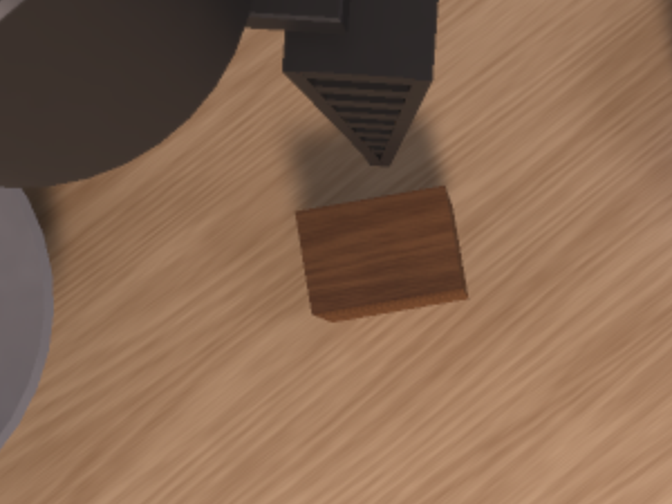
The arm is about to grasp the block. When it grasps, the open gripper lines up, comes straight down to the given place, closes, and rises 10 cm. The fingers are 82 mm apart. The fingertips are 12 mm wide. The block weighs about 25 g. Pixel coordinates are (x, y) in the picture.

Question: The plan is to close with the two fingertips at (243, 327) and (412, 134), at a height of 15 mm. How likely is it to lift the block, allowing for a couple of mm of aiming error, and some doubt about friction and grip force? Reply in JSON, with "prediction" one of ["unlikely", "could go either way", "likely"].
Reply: {"prediction": "unlikely"}
